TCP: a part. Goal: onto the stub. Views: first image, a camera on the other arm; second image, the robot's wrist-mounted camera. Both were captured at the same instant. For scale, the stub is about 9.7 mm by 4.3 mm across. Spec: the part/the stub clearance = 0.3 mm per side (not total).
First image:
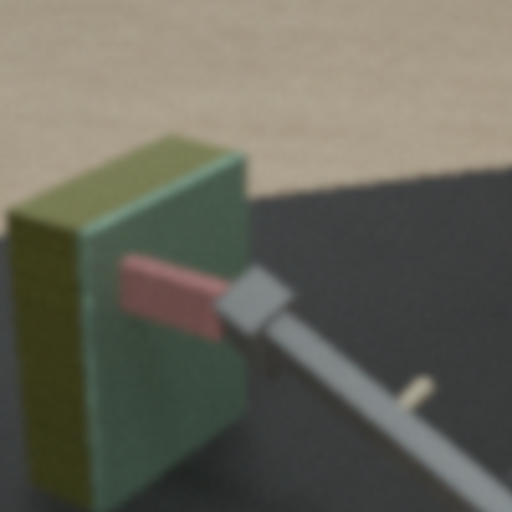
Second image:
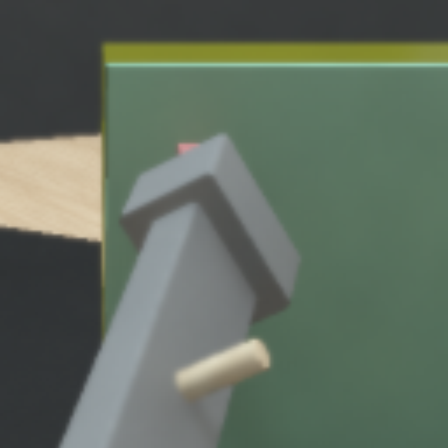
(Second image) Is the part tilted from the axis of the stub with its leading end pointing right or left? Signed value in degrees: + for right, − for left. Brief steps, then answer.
Leading end at (219, 218)
30 mm back along its center line: (171, 361)
If it were straight, that would be at (248, 292)
The difference has a component of 74.0 px left
At about 11.3 px/mm, that's 74.0 / 11.3 = 6.5 mm
Its back end leans asin(6.5 / 30) = 13° that way, so its leading end points right
Final answer: 13
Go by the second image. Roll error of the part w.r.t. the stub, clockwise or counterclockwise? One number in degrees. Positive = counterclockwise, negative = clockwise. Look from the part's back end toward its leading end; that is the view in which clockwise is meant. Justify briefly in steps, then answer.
Across its leading end, its midline runs from (179, 153) to (258, 281)
Matched to the stub, that would run from (221, 145) to (217, 288)
So it's rolled about 32° counterclockwise
Final answer: 32
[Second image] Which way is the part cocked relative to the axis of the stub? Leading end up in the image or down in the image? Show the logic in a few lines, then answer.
Leading end at (219, 218)
30 mm back along its center line: (171, 361)
If it were straight, that would be at (248, 292)
The difference has a component of 73.8 px down in the image
At about 10.9 px/mm, that's 73.8 / 10.9 = 6.8 mm
Its back end leans asin(6.8 / 30) = 13° that way, so its leading end points up in the image
Final answer: up
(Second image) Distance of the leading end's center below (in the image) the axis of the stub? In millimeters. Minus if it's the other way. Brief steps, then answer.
Leading end at (219, 218), stub at (209, 226)
Gap along the axis ≈ 3.7 mm
Pushed straight on, it lands at (216, 211)
Its miss has a component of 15.7 px up in the image
Scale that way ≈ 9.26 px/mm
Offset = 15.7 / 9.26 = 1.7 mm
Final answer: -1.7
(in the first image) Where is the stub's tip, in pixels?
(225, 313)
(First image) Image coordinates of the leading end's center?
(244, 308)
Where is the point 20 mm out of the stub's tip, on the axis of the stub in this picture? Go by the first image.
(318, 343)
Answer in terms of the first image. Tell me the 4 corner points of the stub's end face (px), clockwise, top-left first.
(218, 293), (232, 285), (232, 332), (219, 341)
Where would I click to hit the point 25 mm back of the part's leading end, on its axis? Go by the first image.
(339, 386)
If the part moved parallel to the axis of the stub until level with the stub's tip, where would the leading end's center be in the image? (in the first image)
(228, 303)
